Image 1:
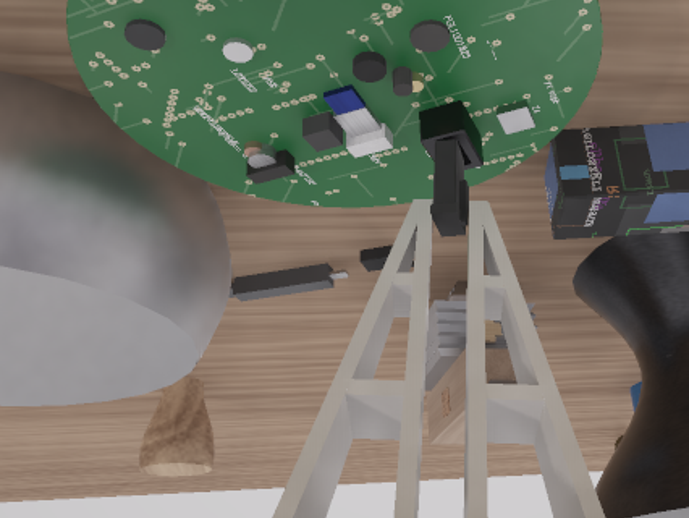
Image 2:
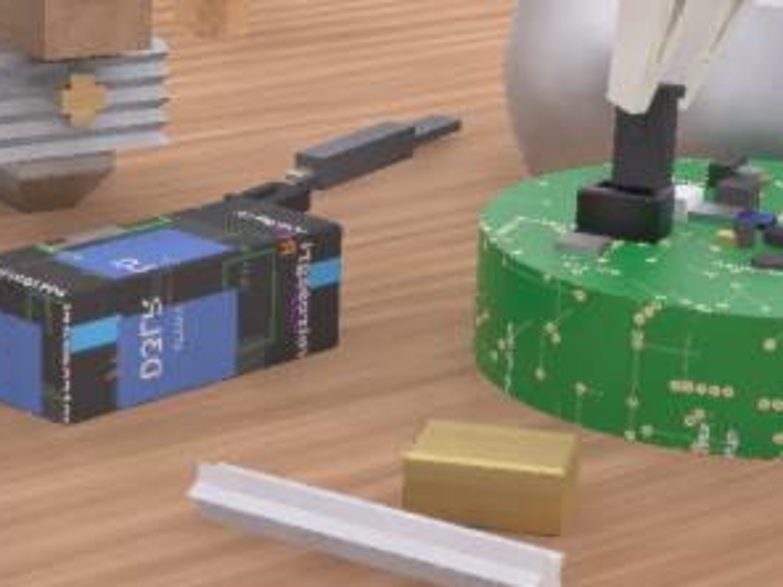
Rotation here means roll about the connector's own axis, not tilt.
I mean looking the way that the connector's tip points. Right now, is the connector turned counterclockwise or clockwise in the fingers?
counterclockwise
